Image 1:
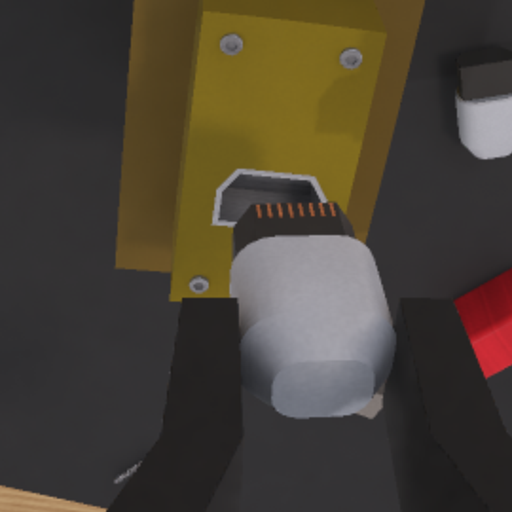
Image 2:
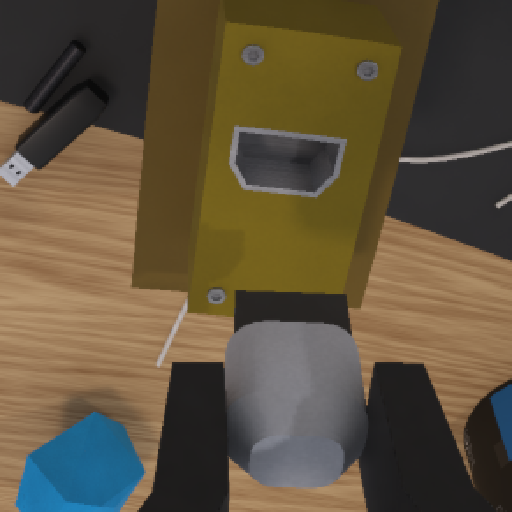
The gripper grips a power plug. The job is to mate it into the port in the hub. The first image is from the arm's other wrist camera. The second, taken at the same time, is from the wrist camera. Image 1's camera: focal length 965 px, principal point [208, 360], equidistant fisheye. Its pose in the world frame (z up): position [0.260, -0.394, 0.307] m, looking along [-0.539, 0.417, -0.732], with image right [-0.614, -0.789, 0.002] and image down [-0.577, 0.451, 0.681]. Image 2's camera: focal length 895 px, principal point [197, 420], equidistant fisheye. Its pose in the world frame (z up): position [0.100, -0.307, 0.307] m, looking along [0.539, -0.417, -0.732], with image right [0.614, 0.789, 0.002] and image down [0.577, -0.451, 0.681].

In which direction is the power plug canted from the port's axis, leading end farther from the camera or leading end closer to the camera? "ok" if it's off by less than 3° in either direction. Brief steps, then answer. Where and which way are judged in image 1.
If it were straight, the power plug would be seen about 36° from end-on
It's seen about 37° from end-on
Its back end leans 37 - 36 = 1° farther from the camera, so its leading end points closer to the camera
Answer: ok
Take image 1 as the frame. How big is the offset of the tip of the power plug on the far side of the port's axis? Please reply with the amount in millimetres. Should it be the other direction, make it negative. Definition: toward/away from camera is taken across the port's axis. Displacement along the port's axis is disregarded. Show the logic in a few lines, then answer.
Image 1: leading end at [292, 230], port at [271, 201]
Image 2: leading end at [288, 317], port at [285, 163]
Let g be the gap along the axis, d the offset away from image 1's camera, and s the offset to the right in image 1
s ≈ 3.1 mm
In image 1 it looks 4.9 mm out along the axis: 0.55 g + 0.83 d - 0.01 s = 4.9
In image 2 it looks 26.2 mm out along the axis: 0.45 g - 0.89 d - 0.08 s = 26.2
Solving: g = 30.5 mm, d = -14.3 mm
Answer: -14.3
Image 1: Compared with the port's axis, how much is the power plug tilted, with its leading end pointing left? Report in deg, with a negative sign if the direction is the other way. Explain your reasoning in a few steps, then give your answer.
Leading end at [292, 230]
30 mm back along its center line: [317, 360]
If it were straight, that would be at [307, 359]
The difference has a component of 10.2 px right
At about 7.41 px/mm, that's 10.2 / 7.41 = 1.4 mm
Its back end leans asin(1.4 / 30) = 3° that way, so its leading end points left
Answer: 3
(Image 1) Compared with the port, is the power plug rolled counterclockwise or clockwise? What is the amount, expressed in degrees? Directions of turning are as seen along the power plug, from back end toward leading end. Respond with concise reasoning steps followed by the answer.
Across its leading end, its midline runs from [232, 231] to [350, 229]
Matched to the port, that would run from [233, 226] to [349, 234]
So it's rolled about 6° counterclockwise
Answer: counterclockwise, 6°
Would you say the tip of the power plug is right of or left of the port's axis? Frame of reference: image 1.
right
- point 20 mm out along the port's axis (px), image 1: [277, 264]
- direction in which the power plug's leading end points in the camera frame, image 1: [-0.05, -0.69, 0.72]
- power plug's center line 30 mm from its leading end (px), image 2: [295, 436]
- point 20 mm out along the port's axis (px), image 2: [295, 214]
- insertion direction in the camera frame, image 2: [0.00, -0.68, 0.73]
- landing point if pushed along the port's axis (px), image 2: [276, 227]
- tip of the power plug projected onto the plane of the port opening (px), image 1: [280, 135]
